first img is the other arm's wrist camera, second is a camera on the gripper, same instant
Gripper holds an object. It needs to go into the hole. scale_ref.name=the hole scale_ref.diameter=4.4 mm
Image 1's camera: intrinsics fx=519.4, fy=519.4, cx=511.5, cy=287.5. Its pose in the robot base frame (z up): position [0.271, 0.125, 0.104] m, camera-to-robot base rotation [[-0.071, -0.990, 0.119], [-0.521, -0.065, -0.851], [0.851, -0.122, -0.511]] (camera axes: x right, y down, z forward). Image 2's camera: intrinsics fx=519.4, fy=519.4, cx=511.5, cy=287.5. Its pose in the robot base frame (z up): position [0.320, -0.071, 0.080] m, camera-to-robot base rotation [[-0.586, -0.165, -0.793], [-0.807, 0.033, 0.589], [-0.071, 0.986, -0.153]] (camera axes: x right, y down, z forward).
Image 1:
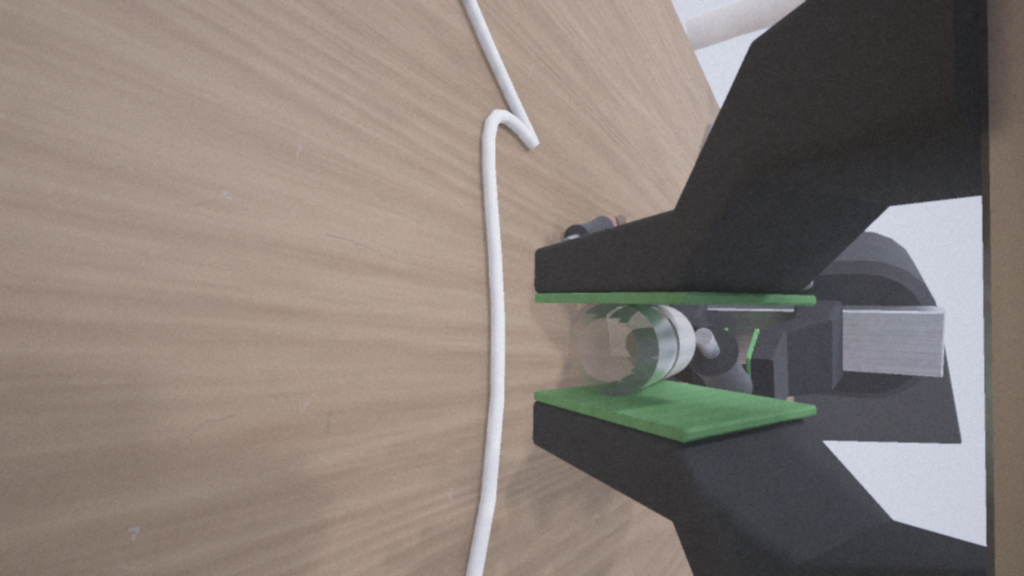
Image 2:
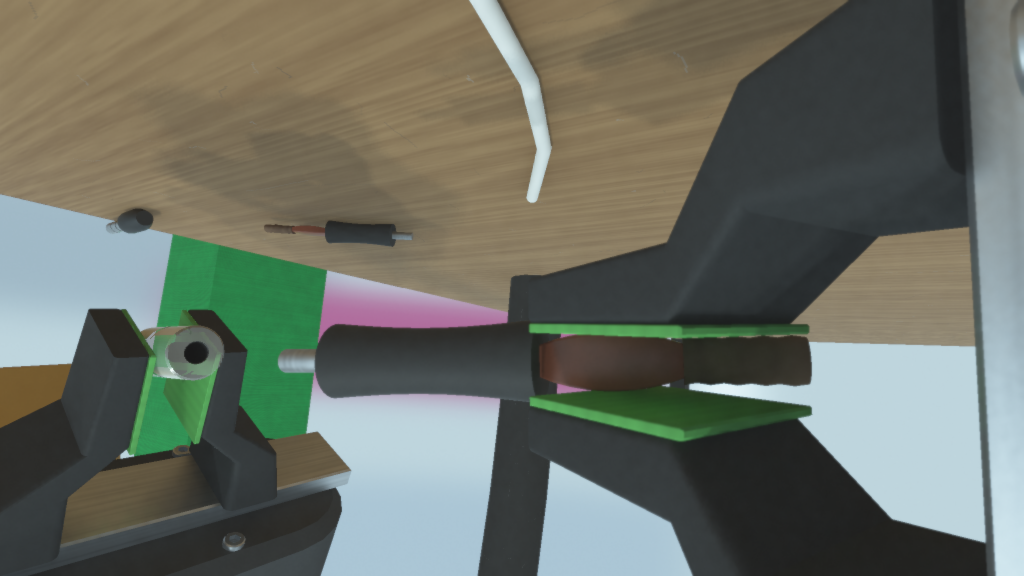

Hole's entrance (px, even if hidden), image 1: [658, 340]
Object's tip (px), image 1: [703, 336]
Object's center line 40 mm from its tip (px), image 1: [727, 383]
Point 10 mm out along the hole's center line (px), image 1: [673, 338]
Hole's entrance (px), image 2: [196, 352]
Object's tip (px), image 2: [285, 360]
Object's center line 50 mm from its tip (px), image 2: [586, 360]
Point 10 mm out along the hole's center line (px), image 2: [218, 353]
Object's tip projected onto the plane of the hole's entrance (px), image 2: [199, 357]
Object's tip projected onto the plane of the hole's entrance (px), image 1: [664, 344]
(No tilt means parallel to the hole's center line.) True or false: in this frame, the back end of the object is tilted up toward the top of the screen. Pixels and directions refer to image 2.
True
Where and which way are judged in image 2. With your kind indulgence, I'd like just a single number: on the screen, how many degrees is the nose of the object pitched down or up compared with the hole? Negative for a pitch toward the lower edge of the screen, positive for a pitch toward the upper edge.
-2°
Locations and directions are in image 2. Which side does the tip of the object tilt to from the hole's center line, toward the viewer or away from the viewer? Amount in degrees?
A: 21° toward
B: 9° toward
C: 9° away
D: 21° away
A
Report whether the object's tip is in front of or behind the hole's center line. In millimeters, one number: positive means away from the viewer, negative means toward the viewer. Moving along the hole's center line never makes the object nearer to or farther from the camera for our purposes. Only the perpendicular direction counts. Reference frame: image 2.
+0.6
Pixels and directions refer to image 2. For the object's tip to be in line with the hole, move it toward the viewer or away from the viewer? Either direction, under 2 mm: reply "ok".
ok
